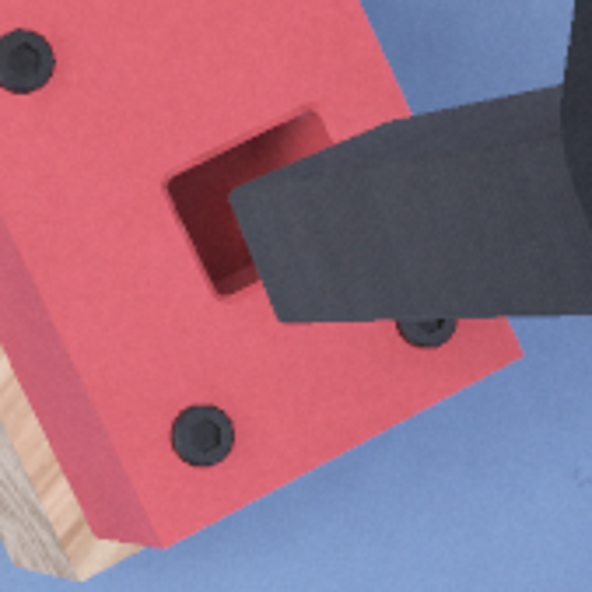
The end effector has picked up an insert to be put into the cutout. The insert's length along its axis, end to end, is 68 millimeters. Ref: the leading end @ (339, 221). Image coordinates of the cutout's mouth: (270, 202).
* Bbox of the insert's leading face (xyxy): [225, 116, 449, 327]
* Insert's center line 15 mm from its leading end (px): (453, 206)
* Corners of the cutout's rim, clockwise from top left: (164, 180), (318, 105), (374, 223), (222, 300)
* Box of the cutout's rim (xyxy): [164, 105, 374, 300]
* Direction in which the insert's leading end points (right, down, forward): [-0.34, 0.00, 0.94]
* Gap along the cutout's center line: 23.2 mm
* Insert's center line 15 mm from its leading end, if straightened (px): (437, 196)
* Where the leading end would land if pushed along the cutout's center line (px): (221, 250)
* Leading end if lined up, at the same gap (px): (395, 165)
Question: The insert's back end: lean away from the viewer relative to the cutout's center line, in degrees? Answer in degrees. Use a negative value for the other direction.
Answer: +2.8
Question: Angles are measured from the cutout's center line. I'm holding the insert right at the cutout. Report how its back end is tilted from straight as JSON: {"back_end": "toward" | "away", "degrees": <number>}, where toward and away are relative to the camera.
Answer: {"back_end": "away", "degrees": 2.8}
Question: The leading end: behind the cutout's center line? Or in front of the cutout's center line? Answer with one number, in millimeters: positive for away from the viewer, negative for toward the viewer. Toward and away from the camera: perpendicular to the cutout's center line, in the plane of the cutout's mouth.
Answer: -4.2
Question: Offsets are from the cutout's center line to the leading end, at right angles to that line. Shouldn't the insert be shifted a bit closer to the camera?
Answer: No
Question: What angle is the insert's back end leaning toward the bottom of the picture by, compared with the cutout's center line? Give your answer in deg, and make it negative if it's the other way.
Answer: +2.7
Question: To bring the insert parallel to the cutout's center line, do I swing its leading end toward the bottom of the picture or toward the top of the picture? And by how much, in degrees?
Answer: Down, 2.7 deg
